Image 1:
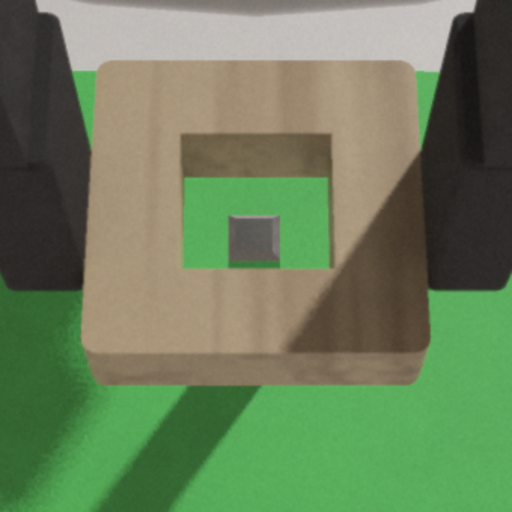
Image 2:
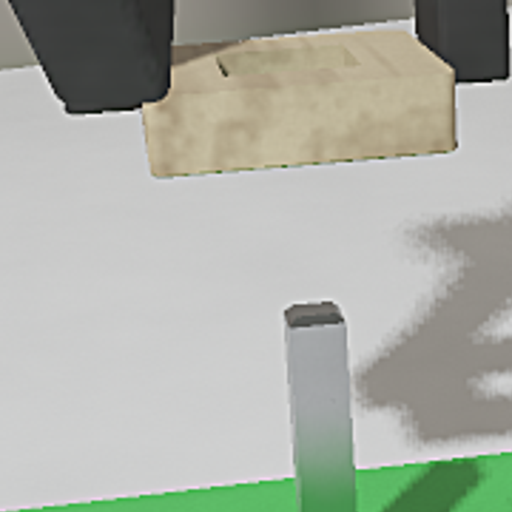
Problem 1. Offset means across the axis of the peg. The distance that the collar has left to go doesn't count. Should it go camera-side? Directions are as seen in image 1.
No.

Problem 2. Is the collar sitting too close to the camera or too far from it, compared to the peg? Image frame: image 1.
Too close

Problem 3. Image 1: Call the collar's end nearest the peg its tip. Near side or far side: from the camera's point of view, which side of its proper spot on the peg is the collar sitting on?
Near side
